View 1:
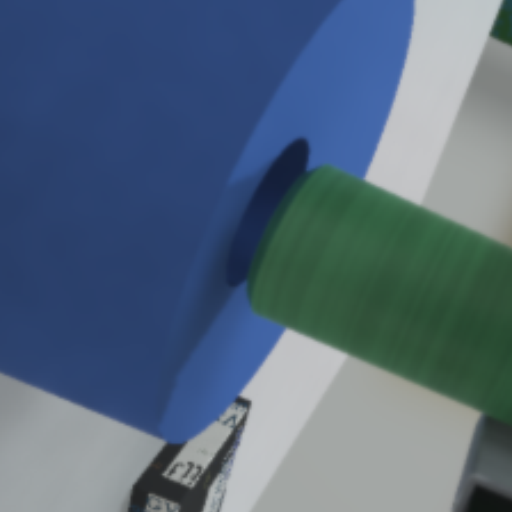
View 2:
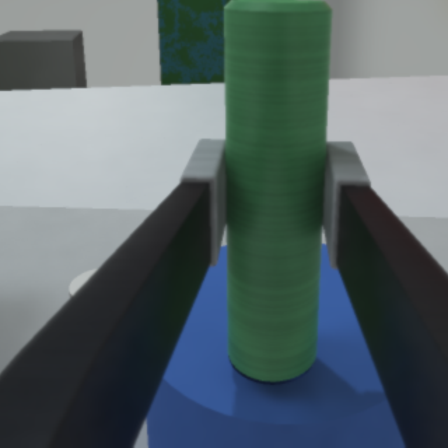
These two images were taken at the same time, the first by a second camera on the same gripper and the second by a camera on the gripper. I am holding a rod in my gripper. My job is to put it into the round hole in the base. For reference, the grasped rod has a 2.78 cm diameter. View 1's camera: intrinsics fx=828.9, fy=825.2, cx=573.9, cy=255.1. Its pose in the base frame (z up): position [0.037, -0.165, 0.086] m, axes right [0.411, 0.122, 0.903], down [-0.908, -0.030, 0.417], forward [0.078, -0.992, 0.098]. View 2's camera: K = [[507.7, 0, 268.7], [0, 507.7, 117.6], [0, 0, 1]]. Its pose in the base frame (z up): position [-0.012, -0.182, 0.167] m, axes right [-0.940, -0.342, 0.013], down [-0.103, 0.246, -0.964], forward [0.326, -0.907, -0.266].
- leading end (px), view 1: [283, 234]
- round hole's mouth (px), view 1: [269, 212]
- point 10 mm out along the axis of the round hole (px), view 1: [323, 236]
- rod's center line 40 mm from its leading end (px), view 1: [502, 331]
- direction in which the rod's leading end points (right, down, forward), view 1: [-0.90, -0.42, -0.10]
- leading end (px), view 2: [272, 352]
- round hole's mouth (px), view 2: [271, 350]
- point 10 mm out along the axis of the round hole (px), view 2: [272, 324]
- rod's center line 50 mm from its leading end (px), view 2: [274, 205]
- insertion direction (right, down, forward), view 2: [-0.01, 0.96, 0.27]
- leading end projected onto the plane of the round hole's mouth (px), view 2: [271, 365]
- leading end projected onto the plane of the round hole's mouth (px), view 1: [254, 221]
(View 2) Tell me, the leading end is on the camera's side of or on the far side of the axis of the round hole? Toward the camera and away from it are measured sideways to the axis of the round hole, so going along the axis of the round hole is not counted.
camera's side
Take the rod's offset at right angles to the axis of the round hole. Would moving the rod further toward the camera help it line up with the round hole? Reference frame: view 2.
No
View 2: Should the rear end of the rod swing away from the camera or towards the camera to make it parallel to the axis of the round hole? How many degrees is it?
0 degrees
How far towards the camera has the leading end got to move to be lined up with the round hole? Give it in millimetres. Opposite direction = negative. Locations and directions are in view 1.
-6
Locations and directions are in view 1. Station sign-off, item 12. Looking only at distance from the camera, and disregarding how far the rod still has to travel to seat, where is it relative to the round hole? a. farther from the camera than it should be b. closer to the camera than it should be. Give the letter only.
b
